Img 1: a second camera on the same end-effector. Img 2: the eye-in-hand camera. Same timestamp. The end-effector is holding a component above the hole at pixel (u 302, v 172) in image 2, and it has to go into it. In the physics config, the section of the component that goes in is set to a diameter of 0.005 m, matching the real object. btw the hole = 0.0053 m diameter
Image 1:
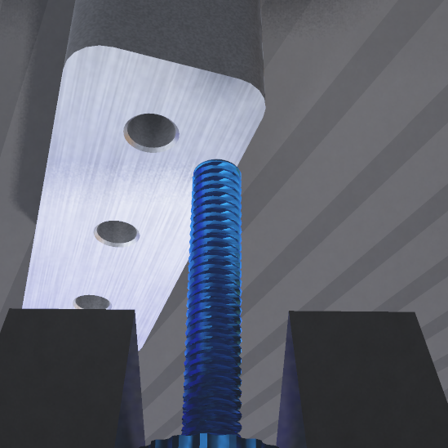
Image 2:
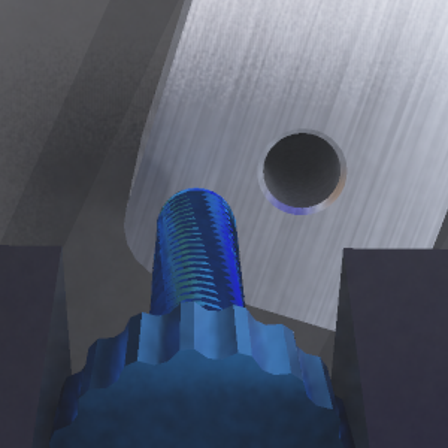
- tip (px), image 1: (216, 173)
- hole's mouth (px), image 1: (151, 133)
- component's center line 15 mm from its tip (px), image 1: (214, 302)
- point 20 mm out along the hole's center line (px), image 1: (139, 292)
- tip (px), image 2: (196, 223)
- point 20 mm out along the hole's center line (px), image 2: (330, 270)
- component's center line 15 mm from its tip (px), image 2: (197, 311)
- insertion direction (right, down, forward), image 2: [0.01, -0.26, 0.97]
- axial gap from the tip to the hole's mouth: 7 mm
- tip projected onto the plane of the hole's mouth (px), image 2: (197, 193)
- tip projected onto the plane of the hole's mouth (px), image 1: (217, 123)

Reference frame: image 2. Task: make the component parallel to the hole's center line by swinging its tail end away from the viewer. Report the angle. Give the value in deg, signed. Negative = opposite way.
0

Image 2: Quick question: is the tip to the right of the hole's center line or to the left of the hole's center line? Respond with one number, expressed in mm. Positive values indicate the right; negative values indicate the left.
-7

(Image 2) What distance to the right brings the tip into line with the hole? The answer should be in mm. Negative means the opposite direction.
7

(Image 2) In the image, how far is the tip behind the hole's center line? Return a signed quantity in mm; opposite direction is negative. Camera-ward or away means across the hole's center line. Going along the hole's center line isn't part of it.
1

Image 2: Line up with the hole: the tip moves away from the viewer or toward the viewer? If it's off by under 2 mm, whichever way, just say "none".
none

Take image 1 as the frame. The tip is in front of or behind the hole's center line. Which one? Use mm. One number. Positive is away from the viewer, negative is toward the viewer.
-2

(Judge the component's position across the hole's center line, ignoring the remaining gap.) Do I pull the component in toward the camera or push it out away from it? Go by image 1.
Push it out away from the camera, 2 mm.
